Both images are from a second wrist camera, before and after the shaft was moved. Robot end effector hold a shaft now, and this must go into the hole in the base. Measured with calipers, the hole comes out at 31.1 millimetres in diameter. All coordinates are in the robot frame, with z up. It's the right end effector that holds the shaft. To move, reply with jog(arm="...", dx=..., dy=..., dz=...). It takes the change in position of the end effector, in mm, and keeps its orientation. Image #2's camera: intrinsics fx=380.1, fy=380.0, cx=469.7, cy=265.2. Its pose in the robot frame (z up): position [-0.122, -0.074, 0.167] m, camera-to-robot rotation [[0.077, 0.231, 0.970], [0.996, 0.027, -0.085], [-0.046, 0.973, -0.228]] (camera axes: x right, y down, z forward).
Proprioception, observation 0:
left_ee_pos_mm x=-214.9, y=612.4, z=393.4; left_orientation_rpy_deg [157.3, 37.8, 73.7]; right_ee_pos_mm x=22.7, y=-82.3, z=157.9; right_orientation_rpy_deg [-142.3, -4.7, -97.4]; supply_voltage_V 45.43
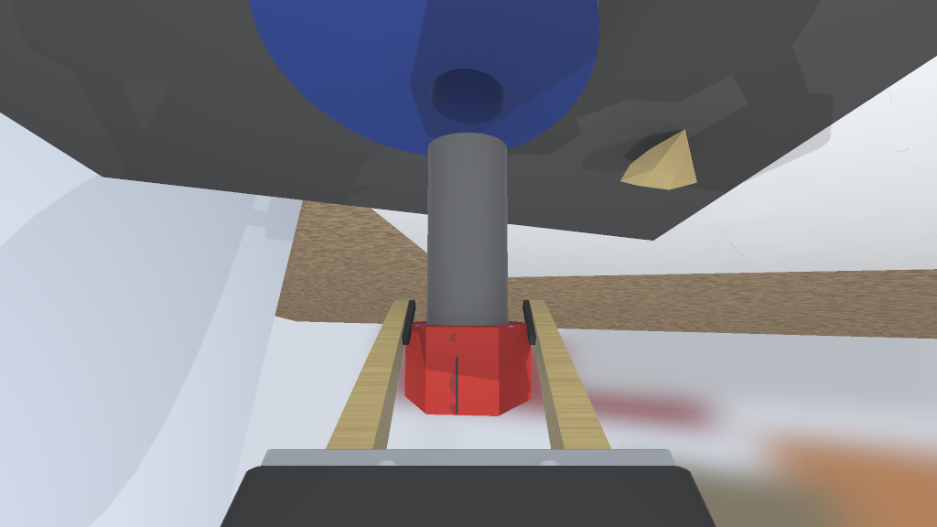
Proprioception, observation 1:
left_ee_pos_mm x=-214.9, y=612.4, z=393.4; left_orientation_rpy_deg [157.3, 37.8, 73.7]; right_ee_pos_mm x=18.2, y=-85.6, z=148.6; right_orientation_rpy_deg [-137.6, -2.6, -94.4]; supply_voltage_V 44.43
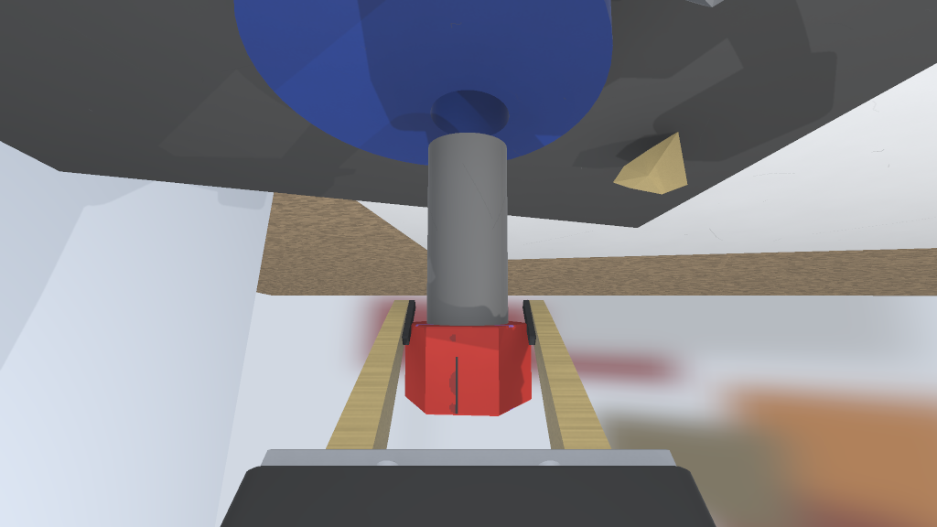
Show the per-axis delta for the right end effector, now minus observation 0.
x=-4.5, y=-3.3, z=-9.3

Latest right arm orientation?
[-137.6, -2.6, -94.4]

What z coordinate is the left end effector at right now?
393.4

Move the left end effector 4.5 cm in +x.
jog(arm="left", dx=45.0, dy=0.0, dz=0.0)
